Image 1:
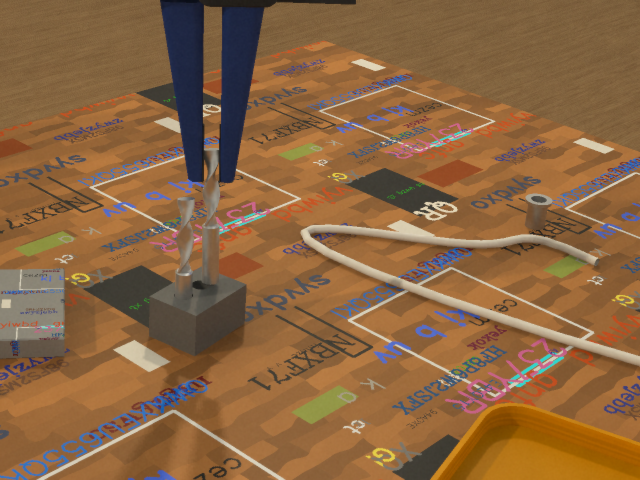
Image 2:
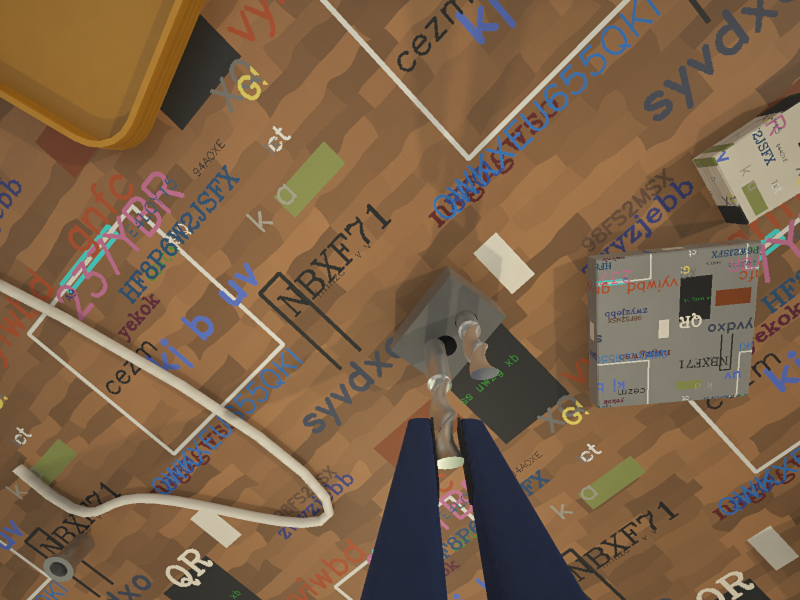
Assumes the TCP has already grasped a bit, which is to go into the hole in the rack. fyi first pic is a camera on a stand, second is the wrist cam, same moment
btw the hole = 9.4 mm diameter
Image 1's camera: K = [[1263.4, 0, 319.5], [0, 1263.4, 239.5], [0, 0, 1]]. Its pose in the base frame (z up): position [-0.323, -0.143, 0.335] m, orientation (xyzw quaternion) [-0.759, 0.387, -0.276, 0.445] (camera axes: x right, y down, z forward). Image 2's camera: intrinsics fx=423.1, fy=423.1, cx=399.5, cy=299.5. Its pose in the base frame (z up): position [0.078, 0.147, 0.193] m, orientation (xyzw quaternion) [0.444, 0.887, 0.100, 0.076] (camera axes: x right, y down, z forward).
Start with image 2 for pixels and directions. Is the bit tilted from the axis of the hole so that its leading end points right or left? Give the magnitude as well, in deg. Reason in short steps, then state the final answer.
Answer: Leading end at [434, 347]
50 mm back along its center line: [443, 417]
If it were straight, that would be at [439, 404]
The difference has a component of 2.3 px right
At about 3.24 px/mm, that's 2.3 / 3.24 = 0.7 mm
Its tail end leans asin(0.7 / 50) = 1° that way, so its leading end points left
Answer: Left, 1°
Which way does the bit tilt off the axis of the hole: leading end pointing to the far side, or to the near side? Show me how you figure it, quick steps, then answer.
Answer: Leading end at [434, 347]
50 mm back along its center line: [443, 417]
If it were straight, that would be at [439, 404]
The difference has a component of 13.4 px to the far side
At about 2.94 px/mm, that's 13.4 / 2.94 = 4.6 mm
Its tail end leans asin(4.6 / 50) = 5° that way, so its leading end points to the near side
Answer: Near side
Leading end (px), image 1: [210, 282]
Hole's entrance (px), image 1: [200, 285]
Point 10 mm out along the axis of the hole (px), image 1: [201, 267]
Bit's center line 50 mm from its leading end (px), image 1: [211, 189]
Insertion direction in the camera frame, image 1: [-0.07, 0.89, 0.45]
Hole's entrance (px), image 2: [445, 345]
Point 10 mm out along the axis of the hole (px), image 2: [447, 354]
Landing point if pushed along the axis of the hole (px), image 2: [434, 345]
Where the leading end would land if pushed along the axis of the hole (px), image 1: [210, 285]
